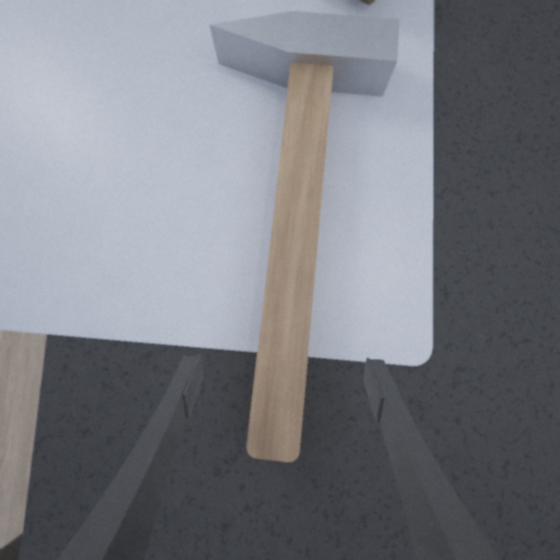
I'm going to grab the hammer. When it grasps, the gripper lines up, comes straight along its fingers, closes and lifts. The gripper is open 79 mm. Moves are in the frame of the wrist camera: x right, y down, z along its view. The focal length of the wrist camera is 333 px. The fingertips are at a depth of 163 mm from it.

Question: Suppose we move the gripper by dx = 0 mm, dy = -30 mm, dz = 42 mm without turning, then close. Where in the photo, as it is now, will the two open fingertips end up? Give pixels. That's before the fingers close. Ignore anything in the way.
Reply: (218, 299) and (347, 301)

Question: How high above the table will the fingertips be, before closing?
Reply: 11 mm

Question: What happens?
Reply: It swings in the fingers, since they grip too far from its center of mass.

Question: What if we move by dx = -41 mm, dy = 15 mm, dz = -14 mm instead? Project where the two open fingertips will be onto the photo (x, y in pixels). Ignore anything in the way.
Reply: (103, 405) and (279, 409)

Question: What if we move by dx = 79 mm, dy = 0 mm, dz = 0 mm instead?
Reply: (364, 365) and (527, 368)

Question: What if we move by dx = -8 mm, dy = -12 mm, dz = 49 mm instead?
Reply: (207, 327) and (332, 329)

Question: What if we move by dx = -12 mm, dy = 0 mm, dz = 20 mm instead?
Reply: (188, 356) and (332, 358)

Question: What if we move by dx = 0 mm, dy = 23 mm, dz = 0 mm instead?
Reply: (202, 412) and (364, 416)
